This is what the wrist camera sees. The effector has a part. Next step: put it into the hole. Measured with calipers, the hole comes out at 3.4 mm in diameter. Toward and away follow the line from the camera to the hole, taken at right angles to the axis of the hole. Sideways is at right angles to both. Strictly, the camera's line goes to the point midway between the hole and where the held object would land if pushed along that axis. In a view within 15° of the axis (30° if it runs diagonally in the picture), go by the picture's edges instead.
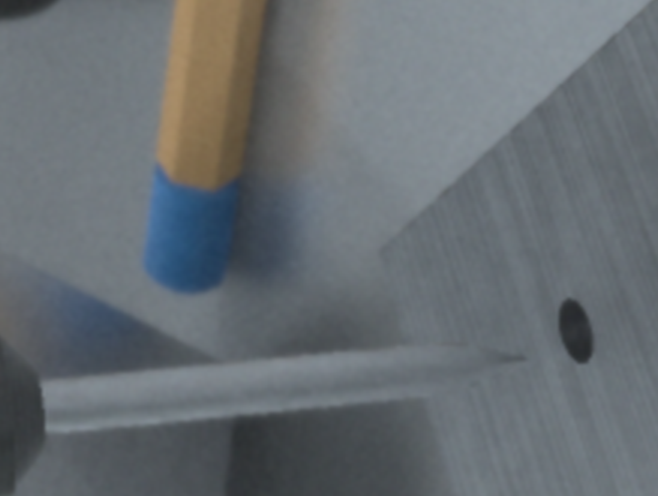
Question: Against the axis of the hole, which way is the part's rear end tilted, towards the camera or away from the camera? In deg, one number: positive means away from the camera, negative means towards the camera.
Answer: 7.9
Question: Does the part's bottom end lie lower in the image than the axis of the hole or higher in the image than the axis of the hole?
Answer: lower
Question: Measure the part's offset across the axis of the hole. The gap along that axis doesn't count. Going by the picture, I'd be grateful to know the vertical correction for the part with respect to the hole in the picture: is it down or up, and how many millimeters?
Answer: Up, 1 mm
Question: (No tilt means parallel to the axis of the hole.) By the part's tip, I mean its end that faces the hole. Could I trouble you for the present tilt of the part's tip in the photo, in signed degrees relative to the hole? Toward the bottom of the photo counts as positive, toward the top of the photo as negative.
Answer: +2.1°
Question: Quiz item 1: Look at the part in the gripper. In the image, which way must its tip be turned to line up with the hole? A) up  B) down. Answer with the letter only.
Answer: A
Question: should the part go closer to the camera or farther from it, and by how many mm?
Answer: closer to the camera, 3 mm
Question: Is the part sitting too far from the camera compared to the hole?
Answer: Yes
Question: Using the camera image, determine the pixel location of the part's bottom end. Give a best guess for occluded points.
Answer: (525, 360)
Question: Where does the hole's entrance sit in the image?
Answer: (575, 331)
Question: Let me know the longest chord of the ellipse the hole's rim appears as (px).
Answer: 68 px
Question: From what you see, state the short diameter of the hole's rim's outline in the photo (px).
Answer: 32 px
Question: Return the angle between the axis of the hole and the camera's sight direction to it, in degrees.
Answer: 60.1°
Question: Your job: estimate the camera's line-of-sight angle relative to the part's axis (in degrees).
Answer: 69.3°
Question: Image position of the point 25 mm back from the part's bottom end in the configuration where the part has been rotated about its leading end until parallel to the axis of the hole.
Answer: (100, 419)
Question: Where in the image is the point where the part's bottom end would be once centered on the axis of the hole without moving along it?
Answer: (545, 335)
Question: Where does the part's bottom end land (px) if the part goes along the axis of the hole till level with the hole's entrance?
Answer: (555, 356)
